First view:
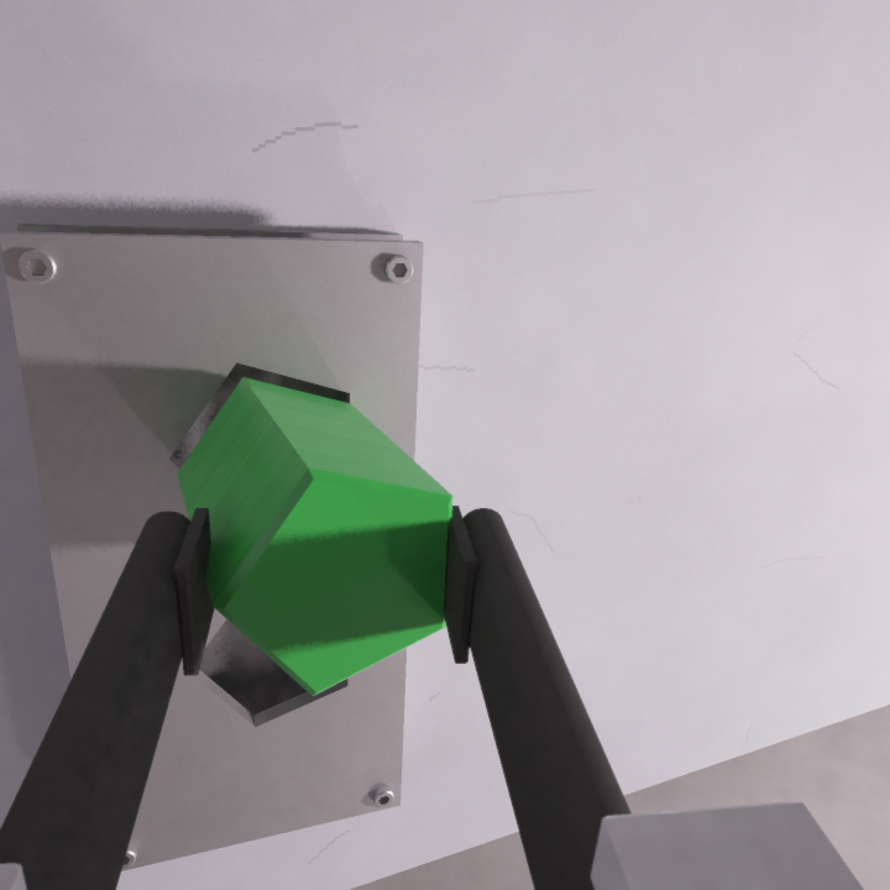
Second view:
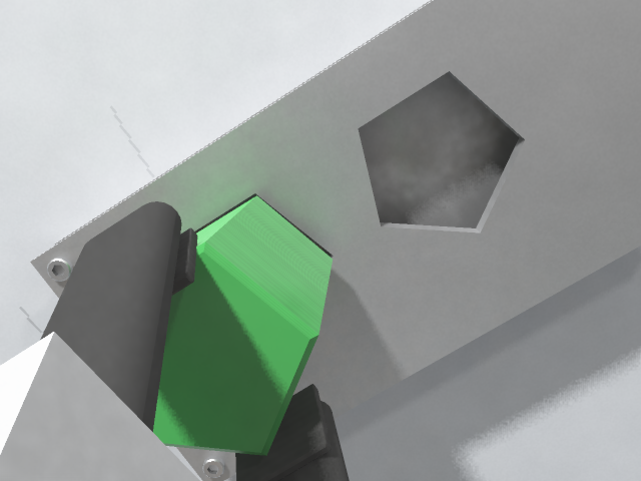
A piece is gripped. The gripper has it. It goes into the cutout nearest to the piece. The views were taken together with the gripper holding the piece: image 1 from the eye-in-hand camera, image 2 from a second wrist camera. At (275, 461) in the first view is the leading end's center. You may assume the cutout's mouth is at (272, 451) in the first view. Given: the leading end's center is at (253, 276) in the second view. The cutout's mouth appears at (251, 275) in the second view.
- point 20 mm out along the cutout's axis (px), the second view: (243, 304)
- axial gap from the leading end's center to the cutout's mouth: 3.1 mm
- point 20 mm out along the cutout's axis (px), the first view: (283, 488)
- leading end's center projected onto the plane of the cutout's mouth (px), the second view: (254, 272)
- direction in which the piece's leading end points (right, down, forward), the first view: [-0.41, -0.32, 0.85]
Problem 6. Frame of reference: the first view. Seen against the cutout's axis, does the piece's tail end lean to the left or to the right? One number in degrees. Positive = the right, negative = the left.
+5.6
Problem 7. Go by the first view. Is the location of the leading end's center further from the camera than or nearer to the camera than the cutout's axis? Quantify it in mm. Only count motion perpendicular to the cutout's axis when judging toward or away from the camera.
further, 1.2 mm
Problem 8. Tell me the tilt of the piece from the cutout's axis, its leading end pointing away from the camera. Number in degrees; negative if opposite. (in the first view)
+0.3
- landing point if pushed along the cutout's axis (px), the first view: (274, 455)
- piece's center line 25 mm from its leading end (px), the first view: (304, 506)
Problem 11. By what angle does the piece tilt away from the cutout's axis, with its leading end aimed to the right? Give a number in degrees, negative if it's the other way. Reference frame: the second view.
+5.1
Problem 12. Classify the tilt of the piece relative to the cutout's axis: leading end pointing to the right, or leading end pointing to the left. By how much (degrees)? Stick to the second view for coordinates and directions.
right, 5.1°
